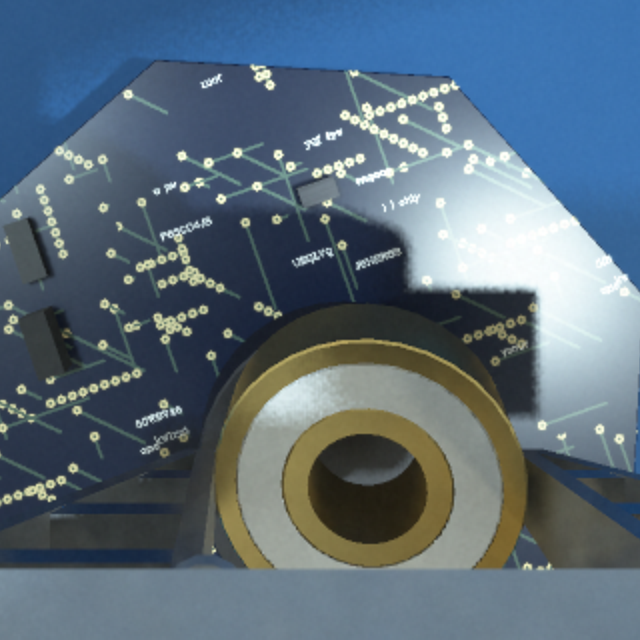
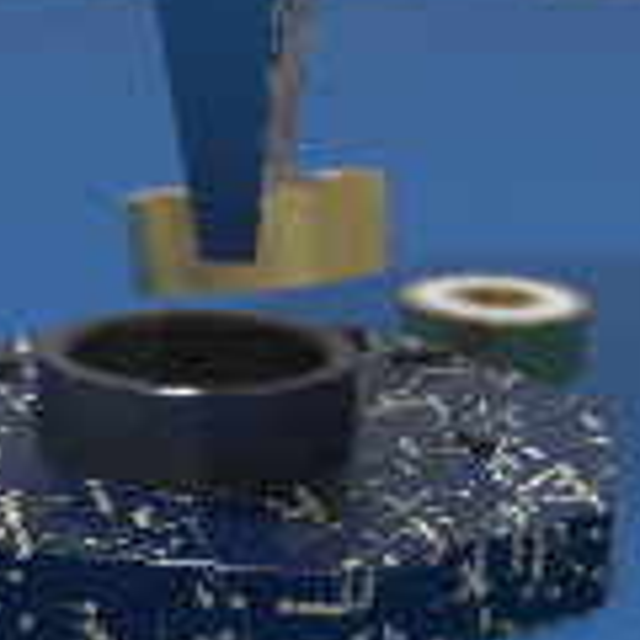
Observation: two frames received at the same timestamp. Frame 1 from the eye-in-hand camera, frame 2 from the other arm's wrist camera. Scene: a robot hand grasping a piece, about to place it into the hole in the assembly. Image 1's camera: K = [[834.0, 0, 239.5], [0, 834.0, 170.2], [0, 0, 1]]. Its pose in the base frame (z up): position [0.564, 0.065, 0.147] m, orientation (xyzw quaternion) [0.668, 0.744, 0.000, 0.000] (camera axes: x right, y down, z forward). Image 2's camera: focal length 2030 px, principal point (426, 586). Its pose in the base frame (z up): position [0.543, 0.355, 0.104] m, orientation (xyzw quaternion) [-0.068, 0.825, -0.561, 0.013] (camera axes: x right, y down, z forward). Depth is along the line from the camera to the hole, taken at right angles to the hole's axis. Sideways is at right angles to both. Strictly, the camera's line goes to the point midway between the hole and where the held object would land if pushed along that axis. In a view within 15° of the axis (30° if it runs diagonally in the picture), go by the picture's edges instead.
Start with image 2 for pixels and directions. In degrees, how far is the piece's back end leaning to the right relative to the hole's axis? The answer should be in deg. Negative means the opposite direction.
-8
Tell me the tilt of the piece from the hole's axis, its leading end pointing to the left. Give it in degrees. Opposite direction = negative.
-8
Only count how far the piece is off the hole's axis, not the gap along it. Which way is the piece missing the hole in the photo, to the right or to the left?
It's missing it to the right.
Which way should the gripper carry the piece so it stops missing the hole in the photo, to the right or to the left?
It should carry it to the left.
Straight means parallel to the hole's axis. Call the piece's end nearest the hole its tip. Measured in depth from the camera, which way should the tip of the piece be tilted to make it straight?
Away from the camera
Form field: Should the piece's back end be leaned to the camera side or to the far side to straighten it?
The back end should be leaned 8° to the camera side.
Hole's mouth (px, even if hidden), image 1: (354, 475)
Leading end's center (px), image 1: (364, 436)
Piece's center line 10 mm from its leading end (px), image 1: (366, 476)
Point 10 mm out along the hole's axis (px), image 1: (365, 504)
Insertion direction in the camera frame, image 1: [0.00, 0.00, 1.00]
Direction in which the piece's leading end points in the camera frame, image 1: [0.13, -0.16, 0.98]
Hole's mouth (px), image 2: (198, 346)
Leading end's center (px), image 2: (264, 278)
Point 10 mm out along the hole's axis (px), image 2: (199, 276)
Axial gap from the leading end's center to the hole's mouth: 10 mm
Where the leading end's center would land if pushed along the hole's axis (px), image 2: (262, 350)
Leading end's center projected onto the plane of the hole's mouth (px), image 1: (354, 413)
